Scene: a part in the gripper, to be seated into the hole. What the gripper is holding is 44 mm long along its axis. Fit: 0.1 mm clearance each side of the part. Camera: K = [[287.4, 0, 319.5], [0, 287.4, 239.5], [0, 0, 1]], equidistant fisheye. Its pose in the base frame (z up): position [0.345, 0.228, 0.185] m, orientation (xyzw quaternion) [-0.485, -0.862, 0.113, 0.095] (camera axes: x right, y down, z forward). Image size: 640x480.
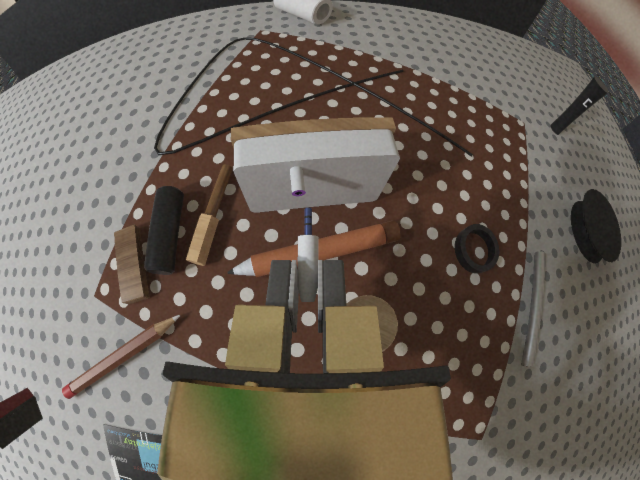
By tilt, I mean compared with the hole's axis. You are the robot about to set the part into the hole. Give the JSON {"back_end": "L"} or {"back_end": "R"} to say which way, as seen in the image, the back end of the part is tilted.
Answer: {"back_end": "L"}

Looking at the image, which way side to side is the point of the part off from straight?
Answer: Right

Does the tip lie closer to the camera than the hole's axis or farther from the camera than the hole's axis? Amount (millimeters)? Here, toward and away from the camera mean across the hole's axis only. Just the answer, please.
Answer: 5 mm closer

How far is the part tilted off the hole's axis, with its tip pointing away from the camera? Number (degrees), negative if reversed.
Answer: -6.8

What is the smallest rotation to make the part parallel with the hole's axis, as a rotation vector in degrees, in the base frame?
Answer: [4, -6, 7]

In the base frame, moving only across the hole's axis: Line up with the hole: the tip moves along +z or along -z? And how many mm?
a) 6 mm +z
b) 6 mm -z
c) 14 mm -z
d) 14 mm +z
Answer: b

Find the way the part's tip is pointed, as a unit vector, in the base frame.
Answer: [-0.85, -0.51, 0.12]

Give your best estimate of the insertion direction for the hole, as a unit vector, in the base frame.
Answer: [-0.79, -0.62, 0.00]

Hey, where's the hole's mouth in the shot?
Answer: [298, 193]

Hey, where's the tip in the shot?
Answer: [308, 208]

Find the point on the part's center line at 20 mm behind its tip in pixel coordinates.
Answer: [308, 249]

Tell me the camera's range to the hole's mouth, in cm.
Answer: 14.7 cm

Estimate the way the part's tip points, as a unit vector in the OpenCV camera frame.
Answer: [0.00, -0.99, 0.17]

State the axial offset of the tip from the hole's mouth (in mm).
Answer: 11

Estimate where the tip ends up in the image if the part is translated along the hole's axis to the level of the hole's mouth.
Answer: [305, 187]
